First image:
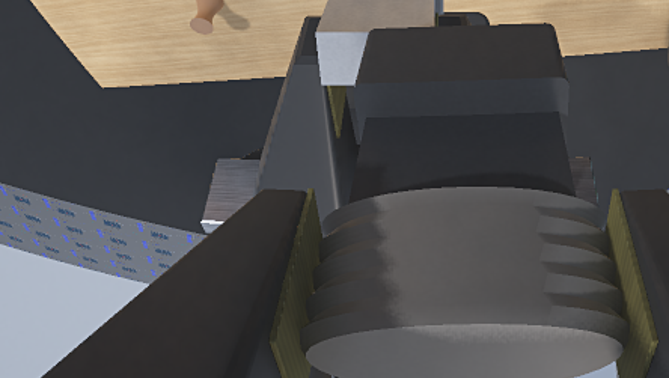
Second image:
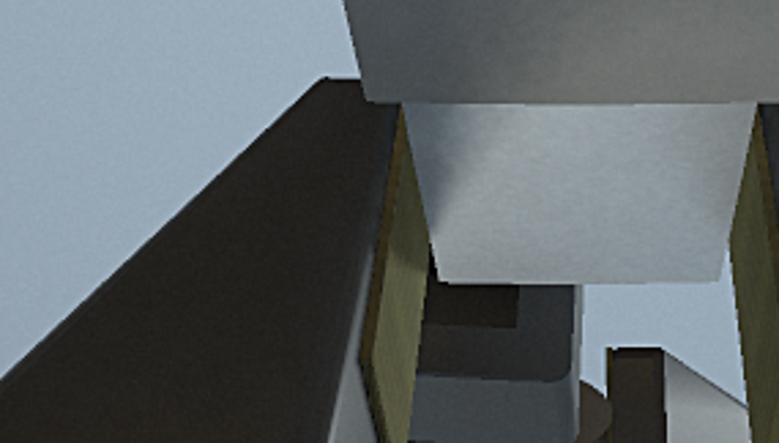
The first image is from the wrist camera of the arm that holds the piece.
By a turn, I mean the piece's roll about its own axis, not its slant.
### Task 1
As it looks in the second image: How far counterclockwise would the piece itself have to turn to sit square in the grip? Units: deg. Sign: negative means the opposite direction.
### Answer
2

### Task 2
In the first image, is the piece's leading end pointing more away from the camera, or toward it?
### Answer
away
